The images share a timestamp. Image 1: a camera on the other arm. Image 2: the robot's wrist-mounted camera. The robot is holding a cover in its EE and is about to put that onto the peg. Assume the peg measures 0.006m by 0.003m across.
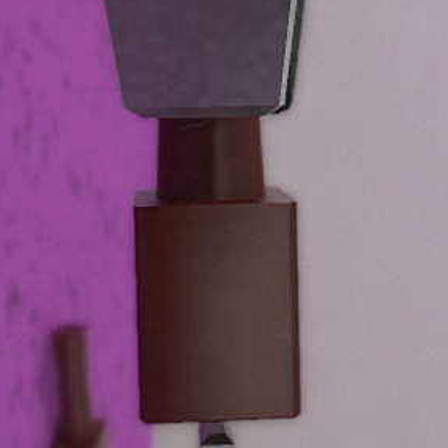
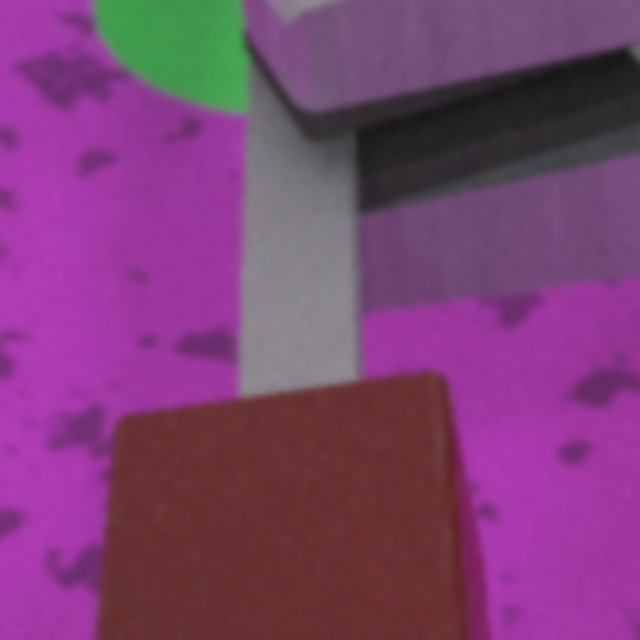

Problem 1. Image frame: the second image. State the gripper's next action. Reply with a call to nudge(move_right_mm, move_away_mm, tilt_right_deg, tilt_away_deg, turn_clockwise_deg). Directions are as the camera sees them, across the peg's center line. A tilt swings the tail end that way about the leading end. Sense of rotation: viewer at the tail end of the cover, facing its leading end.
nudge(0.1, 0.1, 0, 0, 0)
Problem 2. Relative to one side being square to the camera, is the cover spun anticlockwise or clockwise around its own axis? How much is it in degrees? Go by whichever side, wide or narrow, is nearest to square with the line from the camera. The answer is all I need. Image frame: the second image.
anticlockwise, 10°
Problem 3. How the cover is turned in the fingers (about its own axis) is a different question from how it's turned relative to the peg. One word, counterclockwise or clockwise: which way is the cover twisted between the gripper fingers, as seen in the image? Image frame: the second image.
counterclockwise
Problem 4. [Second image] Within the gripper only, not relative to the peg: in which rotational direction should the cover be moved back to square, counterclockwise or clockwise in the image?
Clockwise
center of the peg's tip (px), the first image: (215, 426)
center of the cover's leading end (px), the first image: (215, 396)
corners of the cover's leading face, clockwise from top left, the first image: (140, 376), (281, 371), (303, 420), (138, 426)
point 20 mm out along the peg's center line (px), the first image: (210, 194)
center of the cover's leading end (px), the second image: (301, 495)
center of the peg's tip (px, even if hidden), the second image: (303, 459)
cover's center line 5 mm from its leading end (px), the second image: (301, 571)
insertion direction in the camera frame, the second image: [-0.01, -0.40, 0.92]
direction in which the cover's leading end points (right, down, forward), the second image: [-0.01, -0.40, 0.92]
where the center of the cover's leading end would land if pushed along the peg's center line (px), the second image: (301, 458)
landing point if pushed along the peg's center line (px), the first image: (216, 426)
